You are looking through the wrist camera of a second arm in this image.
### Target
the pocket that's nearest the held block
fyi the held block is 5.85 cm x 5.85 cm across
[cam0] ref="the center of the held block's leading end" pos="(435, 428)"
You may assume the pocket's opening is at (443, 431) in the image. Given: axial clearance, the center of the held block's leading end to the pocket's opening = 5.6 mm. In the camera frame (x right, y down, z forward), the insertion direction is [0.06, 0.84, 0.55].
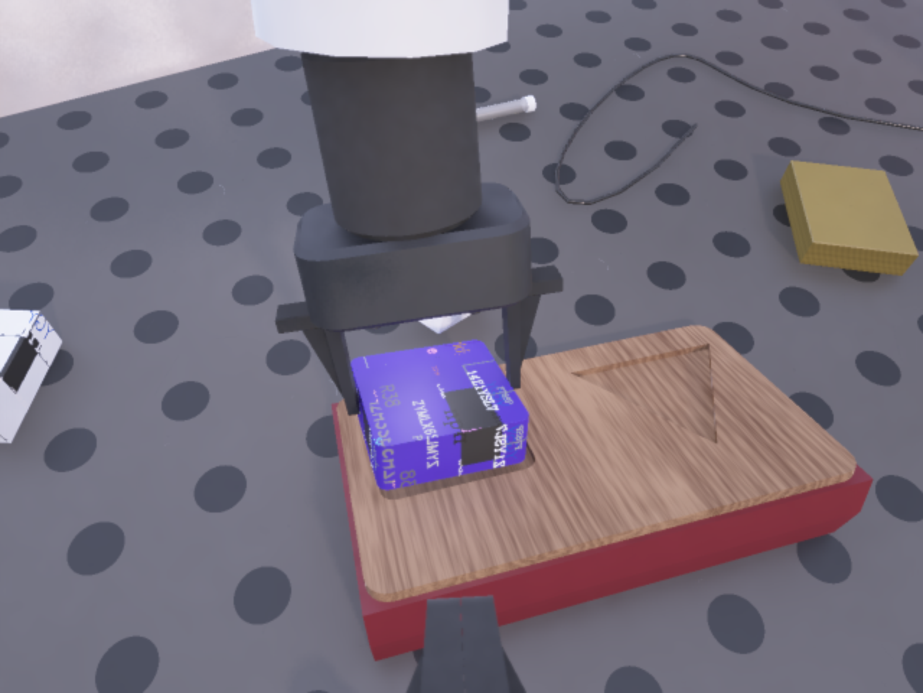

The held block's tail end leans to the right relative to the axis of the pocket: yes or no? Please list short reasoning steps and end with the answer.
Leading end at (435, 428)
20 mm back along its center line: (435, 388)
If it were straight, that would be at (431, 389)
The difference has a component of 4.1 px to the right
At about 2.54 px/mm, that's 4.1 / 2.54 = 1.6 mm
Its tail end leans asin(1.6 / 20) = 5° that way, so its leading end points to the left
Answer: yes
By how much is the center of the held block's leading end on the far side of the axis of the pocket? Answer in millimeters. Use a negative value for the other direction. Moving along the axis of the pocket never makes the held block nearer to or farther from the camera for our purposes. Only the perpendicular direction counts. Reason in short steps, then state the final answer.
Leading end at (435, 428), pocket at (443, 431)
Gap along the axis ≈ 5.6 mm
Pushed straight in, it lands at (436, 438)
Its miss has a component of 5.6 px nearer to the camera
Scale that way ≈ 1.61 px/mm
Offset = 5.6 / 1.61 = 3.5 mm
Answer: -3.5
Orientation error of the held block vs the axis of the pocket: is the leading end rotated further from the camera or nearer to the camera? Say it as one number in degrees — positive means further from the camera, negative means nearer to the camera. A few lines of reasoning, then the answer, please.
If it were straight, the held block would be seen about 49° from end-on
It's seen about 51° from end-on
Its tail end leans 51 - 49 = 2° further from the camera, so its leading end points nearer to the camera
Answer: -2
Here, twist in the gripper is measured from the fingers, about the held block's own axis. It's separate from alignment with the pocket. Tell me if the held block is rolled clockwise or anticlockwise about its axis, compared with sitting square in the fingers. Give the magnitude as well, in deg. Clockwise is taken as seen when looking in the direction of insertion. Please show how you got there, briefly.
Across its leading end, its midline runs from (364, 441) to (501, 415)
Square in the fingers, that would run from (363, 433) to (505, 422)
So it's rolled about 9° anticlockwise
Answer: 9 deg anticlockwise
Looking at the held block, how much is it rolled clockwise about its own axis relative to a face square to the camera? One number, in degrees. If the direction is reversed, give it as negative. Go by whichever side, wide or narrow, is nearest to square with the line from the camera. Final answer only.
-15
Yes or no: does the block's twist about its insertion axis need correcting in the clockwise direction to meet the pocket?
Yes
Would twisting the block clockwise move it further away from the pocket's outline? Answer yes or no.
No
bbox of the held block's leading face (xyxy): [352, 377, 528, 492]
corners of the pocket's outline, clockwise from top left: (361, 402), (492, 375), (539, 465), (382, 503)
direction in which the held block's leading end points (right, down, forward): [-0.02, 0.85, 0.52]
